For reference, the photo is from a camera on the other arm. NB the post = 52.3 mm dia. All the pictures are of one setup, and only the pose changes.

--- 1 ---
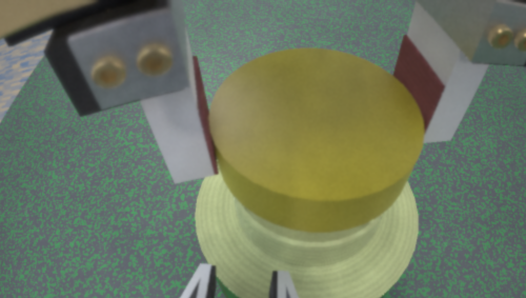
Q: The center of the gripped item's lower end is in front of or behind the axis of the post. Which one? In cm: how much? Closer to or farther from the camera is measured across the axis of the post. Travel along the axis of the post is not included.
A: behind, 0.02 cm

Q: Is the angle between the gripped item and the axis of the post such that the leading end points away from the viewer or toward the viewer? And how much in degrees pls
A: 0°

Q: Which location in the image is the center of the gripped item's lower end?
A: (314, 146)

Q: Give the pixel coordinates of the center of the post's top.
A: (312, 170)

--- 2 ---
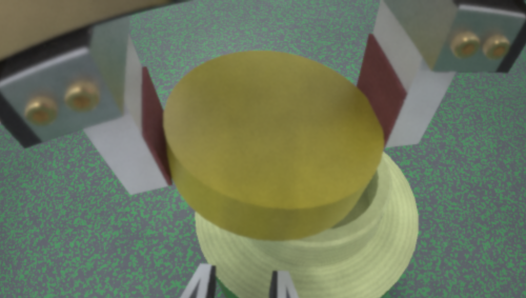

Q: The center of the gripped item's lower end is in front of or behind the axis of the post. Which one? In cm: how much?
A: in front, 0.34 cm

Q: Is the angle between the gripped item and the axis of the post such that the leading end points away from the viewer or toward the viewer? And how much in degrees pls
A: toward, 1°

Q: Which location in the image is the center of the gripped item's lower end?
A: (269, 152)

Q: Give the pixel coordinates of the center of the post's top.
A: (312, 170)

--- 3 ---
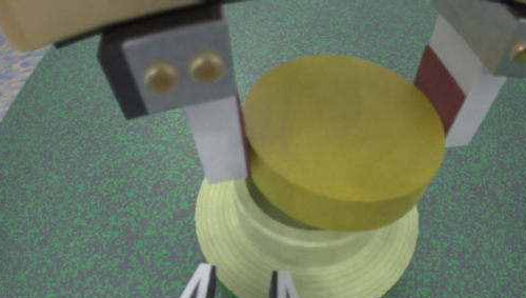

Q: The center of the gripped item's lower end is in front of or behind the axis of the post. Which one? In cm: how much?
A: behind, 0.35 cm

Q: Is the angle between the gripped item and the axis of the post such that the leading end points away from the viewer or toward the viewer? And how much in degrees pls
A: toward, 1°

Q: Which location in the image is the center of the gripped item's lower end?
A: (339, 150)

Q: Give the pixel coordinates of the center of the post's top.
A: (312, 170)

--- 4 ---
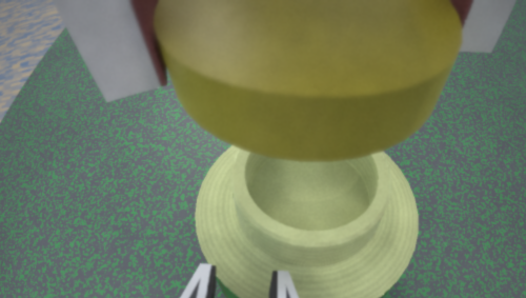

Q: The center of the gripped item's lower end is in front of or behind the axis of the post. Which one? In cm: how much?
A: in front, 0.43 cm

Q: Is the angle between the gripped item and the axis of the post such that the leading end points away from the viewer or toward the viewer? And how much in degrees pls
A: away, 3°

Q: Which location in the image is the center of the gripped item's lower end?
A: (307, 55)

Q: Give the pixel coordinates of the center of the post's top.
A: (312, 170)

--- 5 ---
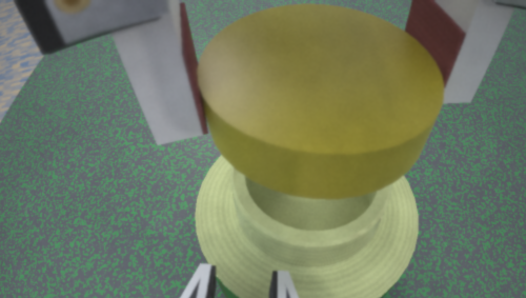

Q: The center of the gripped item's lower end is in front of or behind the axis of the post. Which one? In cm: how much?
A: 0.00 cm

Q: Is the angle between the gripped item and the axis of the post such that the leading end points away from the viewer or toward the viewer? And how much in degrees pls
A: 0°

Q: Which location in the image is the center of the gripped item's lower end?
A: (318, 107)

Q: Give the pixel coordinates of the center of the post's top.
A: (312, 170)

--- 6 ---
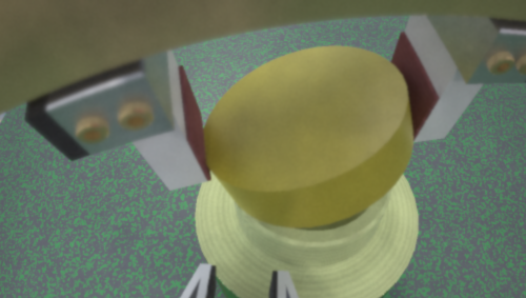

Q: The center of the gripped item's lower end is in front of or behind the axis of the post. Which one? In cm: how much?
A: 0.00 cm

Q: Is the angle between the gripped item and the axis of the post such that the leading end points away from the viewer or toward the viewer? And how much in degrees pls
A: toward, 3°

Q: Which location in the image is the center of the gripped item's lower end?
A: (314, 144)

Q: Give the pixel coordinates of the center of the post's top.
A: (312, 170)
